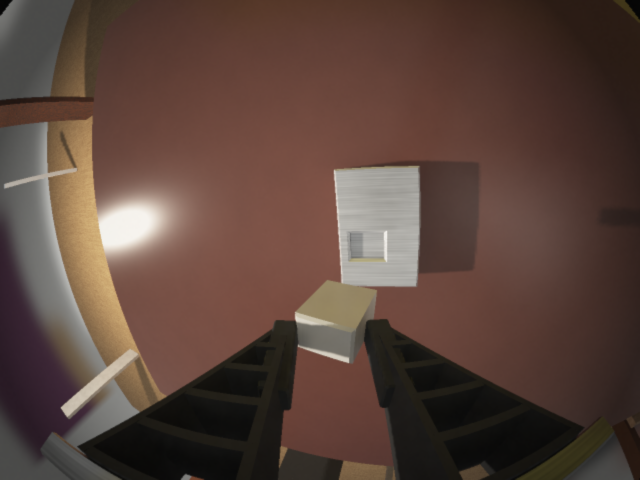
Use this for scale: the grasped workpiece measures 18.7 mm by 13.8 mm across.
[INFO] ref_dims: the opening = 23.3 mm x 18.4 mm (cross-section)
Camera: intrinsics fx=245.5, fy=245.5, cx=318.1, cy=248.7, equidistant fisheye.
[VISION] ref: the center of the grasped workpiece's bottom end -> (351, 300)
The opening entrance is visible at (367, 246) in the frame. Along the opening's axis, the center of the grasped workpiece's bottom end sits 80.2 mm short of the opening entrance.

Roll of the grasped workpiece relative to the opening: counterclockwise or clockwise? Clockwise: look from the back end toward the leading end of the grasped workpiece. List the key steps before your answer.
Across its leading end, its midline runs from (330, 295) to (373, 305)
Matched to the opening, that would run from (330, 297) to (373, 303)
So it's rolled about 5° clockwise
Answer: Clockwise

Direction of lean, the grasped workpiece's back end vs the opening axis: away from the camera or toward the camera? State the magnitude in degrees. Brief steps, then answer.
Leading end at (351, 300)
20 mm back along its center line: (328, 332)
If it were straight, that would be at (341, 333)
The difference has a component of 2.9 px away from the camera
At about 2.53 px/mm, that's 2.9 / 2.53 = 1.1 mm
Its back end leans asin(1.1 / 20) = 3° that way, so its leading end points toward the camera
Answer: Away, 3°

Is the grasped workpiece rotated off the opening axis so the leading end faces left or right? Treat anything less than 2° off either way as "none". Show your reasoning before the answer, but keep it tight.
Leading end at (351, 300)
20 mm back along its center line: (328, 332)
If it were straight, that would be at (341, 333)
The difference has a component of 12.9 px left
At about 3.31 px/mm, that's 12.9 / 3.31 = 3.9 mm
Its back end leans asin(3.9 / 20) = 11° that way, so its leading end points right
Answer: Right

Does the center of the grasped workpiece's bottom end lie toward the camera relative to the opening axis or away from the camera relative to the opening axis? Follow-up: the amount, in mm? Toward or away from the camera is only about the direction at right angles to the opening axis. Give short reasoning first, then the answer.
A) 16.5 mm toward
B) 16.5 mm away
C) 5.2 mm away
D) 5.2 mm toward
Leading end at (351, 300), opening at (367, 246)
Gap along the axis ≈ 80.2 mm
Pushed straight in, it lands at (366, 239)
Its miss has a component of 7.4 px toward the camera
Scale that way ≈ 1.42 px/mm
Offset = 7.4 / 1.42 = 5.2 mm
Answer: D

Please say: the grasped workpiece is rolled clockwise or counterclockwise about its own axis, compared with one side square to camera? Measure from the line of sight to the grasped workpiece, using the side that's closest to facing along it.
Counterclockwise
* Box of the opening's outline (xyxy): [349, 233, 384, 259]
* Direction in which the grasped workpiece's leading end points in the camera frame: [0.44, -0.32, 0.84]
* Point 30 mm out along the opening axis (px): (363, 263)
